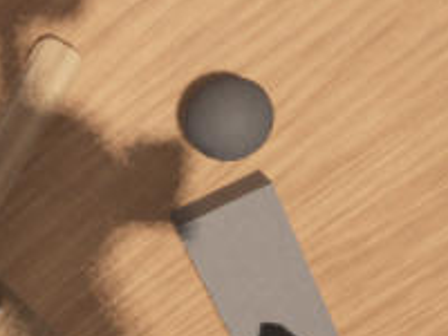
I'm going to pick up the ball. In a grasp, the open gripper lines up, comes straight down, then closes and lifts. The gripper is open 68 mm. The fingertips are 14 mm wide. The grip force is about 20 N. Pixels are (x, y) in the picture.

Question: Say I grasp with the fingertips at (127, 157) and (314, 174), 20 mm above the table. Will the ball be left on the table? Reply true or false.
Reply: true
